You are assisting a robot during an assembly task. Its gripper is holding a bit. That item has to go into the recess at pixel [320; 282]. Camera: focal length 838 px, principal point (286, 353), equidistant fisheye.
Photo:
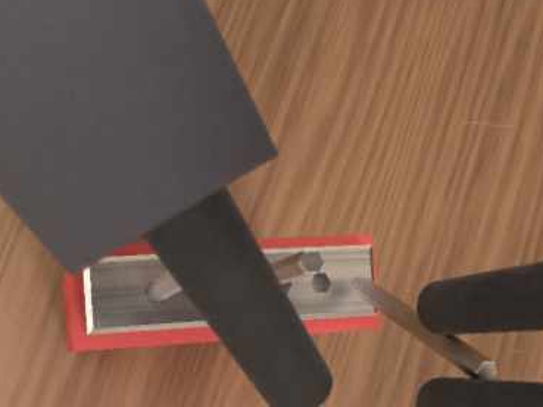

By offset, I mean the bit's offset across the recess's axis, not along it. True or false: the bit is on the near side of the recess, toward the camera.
False
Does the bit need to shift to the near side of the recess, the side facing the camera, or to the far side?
near
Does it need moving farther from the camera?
No.
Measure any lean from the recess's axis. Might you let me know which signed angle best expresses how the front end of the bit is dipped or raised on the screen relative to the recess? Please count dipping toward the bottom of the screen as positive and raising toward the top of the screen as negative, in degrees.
-18°
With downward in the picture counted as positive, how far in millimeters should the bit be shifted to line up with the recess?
-3 mm
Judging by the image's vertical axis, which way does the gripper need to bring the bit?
Up
